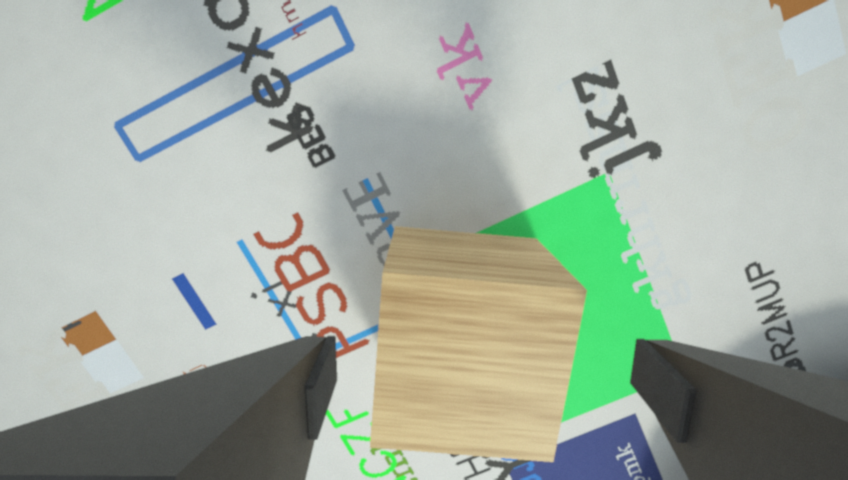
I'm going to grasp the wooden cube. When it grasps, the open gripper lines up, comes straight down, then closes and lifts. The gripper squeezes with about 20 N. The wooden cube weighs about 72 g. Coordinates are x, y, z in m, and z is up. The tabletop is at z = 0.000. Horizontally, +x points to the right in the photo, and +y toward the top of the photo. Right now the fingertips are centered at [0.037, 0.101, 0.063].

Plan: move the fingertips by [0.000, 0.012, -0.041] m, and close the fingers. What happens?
It's held firmly, and lifts cleanly.

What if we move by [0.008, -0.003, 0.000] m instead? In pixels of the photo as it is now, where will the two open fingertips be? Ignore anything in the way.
[375, 370] and [667, 373]

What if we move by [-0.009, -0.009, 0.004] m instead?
[294, 404] and [595, 407]

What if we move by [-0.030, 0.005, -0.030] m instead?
[247, 287] and [476, 289]
